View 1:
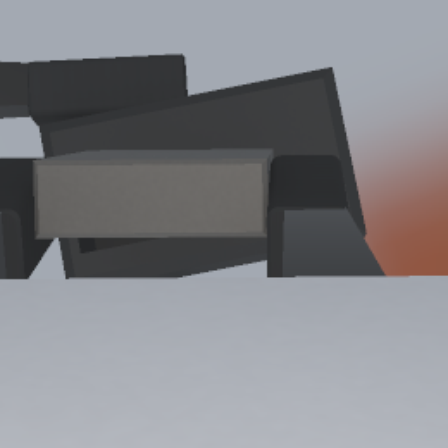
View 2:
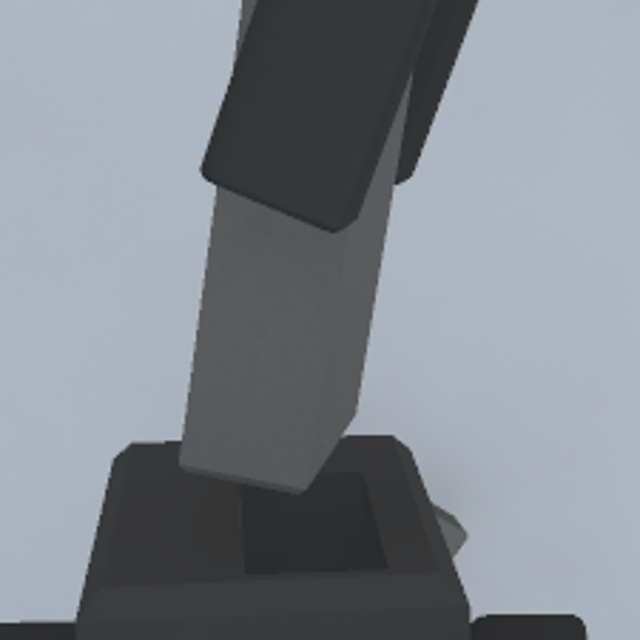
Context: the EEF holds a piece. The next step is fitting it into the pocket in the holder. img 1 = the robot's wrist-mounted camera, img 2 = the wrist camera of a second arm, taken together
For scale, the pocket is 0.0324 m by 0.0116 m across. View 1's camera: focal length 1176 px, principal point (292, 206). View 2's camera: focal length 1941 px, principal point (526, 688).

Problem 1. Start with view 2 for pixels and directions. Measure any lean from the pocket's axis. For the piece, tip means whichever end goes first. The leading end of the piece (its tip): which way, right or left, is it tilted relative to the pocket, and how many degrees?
Left, 11°

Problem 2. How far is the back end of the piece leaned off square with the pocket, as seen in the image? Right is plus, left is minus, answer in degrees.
11°

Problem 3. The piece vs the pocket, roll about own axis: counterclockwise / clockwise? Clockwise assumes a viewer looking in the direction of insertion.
clockwise

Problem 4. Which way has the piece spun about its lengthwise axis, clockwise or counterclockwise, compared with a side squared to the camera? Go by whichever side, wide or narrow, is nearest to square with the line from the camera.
clockwise

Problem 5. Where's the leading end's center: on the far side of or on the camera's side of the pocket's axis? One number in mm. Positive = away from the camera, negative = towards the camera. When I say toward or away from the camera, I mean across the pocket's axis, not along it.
4.2

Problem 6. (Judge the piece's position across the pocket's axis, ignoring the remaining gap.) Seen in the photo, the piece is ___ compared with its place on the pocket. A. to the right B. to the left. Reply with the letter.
B
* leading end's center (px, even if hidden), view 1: (182, 180)
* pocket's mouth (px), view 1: (165, 203)
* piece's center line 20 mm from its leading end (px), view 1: (170, 187)
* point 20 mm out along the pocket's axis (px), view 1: (148, 189)
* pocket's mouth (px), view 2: (308, 518)
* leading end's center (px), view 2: (273, 444)
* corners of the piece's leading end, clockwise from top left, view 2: (253, 402), (347, 421), (298, 494), (187, 472)
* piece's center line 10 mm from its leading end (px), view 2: (291, 332)
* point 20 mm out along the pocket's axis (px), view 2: (298, 287)
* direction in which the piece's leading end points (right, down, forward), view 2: [-0.19, 0.92, 0.33]
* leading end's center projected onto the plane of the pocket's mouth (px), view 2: (276, 507)
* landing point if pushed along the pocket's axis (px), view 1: (186, 184)

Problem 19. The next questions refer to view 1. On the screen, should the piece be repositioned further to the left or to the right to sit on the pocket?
It should be repositioned further to the left.

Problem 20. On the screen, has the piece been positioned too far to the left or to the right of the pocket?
It has been positioned too far to the right.
